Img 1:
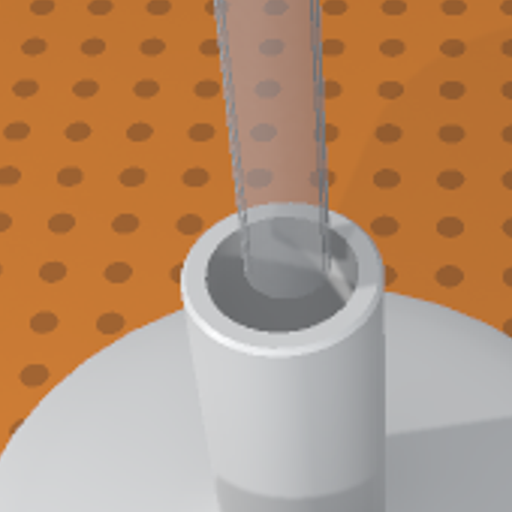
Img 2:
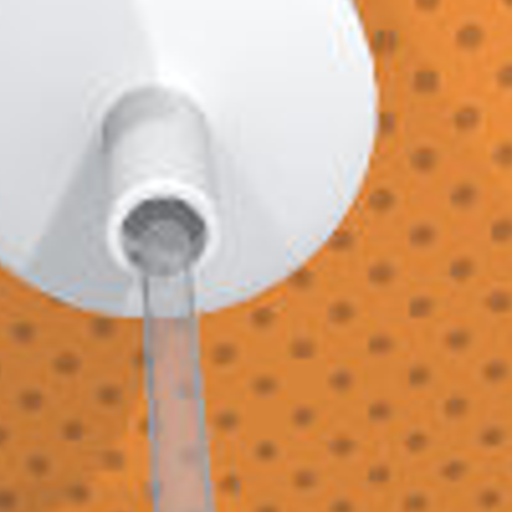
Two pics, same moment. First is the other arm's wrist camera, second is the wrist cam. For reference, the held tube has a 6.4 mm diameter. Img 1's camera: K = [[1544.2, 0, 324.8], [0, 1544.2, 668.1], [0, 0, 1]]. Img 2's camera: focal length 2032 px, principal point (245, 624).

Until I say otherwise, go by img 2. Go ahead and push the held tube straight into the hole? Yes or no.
Yes. It's lined up and straight, so slide it straight in.
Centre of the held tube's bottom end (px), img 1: (287, 265)
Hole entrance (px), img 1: (282, 273)
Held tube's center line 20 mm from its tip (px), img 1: (269, 38)
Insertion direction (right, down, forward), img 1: [0.04, 0.48, 0.88]
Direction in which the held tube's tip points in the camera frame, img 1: [0.03, 0.48, 0.88]
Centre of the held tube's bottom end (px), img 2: (164, 241)
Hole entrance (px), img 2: (163, 236)
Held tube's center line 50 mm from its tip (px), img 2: (179, 451)
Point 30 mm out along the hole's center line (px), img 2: (173, 352)
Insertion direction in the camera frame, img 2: [-0.07, -0.61, 0.79]
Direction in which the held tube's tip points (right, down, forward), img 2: [-0.06, -0.61, 0.79]
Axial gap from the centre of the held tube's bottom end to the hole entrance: 0.4 mm
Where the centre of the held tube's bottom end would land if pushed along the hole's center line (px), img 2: (163, 240)
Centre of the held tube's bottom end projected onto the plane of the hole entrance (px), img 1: (287, 269)
